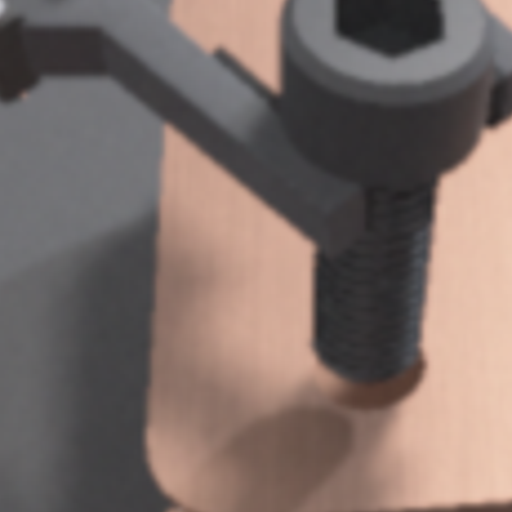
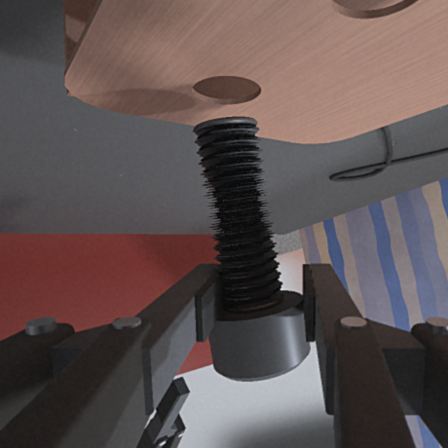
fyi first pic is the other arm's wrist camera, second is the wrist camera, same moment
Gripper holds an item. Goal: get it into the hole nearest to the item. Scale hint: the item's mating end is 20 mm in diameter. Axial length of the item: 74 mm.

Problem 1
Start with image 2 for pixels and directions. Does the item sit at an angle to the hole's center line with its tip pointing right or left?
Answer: left
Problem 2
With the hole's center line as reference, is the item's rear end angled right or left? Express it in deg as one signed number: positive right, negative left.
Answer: +5
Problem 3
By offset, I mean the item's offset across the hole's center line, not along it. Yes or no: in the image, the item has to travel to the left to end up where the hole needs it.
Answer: No
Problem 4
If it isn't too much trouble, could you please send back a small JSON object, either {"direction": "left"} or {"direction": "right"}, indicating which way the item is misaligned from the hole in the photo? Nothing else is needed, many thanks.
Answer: {"direction": "left"}
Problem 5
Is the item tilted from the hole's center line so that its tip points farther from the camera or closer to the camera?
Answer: closer
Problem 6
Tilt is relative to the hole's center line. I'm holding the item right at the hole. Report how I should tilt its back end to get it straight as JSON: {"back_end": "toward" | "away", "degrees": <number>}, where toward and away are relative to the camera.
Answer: {"back_end": "toward", "degrees": 7}
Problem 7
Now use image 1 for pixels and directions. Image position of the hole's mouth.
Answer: (370, 367)
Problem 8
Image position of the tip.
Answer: (366, 342)
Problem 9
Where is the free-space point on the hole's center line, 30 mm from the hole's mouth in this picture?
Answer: (352, 251)
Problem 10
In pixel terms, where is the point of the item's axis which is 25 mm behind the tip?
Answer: (373, 247)
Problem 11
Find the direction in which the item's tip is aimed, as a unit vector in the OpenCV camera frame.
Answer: [-0.14, 0.56, 0.82]
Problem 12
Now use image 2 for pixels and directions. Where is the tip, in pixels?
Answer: (225, 124)
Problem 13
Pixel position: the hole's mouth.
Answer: (227, 91)
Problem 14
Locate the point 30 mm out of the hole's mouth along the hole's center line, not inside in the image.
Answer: (233, 192)
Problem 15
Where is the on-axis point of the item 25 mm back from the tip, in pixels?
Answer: (238, 206)
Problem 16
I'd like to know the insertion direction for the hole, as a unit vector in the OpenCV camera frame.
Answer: [-0.07, -1.00, 0.04]
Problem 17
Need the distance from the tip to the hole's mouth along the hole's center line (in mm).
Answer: 9.2
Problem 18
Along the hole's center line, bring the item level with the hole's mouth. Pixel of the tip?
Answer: (223, 94)
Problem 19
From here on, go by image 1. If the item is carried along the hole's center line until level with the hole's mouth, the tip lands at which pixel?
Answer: (371, 376)
